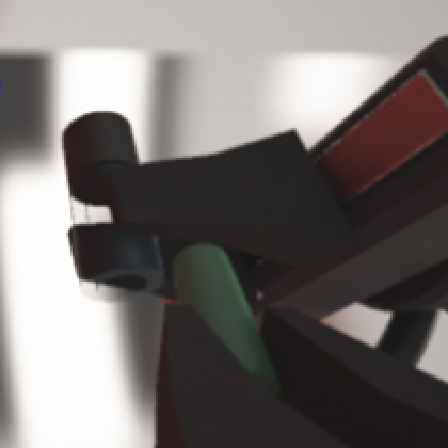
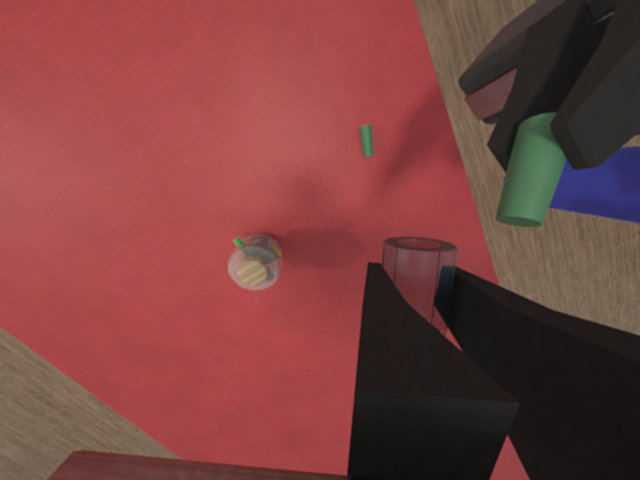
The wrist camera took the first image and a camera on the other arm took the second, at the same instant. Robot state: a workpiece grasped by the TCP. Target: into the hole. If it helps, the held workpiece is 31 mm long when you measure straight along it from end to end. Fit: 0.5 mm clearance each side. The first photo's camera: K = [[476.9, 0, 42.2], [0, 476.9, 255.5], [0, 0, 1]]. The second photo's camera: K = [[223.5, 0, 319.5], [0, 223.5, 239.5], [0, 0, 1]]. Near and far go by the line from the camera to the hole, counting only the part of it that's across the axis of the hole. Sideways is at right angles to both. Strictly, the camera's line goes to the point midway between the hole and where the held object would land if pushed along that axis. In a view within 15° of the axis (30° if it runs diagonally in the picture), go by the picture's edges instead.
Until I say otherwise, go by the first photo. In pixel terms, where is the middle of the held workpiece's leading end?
(199, 263)

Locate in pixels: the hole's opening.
(122, 286)

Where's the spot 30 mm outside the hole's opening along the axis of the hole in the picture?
(141, 400)

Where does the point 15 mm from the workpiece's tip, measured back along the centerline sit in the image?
(214, 317)

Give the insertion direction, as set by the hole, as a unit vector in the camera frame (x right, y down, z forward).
[-0.08, -0.88, 0.47]

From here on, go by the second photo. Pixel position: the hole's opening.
(418, 242)

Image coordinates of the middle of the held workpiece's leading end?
(517, 221)

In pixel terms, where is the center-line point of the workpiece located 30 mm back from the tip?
(545, 130)

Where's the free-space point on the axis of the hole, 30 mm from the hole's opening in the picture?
(427, 148)

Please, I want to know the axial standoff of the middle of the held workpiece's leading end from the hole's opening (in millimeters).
7.7 mm

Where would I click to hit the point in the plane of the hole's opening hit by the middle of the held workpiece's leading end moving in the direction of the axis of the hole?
(513, 245)

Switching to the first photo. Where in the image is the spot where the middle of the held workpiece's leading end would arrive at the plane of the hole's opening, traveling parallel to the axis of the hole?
(191, 232)

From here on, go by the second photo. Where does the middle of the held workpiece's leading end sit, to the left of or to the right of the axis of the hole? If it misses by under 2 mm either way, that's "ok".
Right

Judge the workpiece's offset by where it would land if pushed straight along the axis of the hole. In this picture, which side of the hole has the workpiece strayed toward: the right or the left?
It has strayed toward the right.

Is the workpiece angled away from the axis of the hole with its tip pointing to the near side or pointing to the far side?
Near side

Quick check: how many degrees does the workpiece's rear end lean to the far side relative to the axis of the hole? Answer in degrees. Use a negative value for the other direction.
20

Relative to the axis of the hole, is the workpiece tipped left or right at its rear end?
Right

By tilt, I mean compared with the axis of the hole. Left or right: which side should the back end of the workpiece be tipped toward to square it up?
Left

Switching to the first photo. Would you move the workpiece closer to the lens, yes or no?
No

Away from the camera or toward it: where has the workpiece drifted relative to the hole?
Toward it
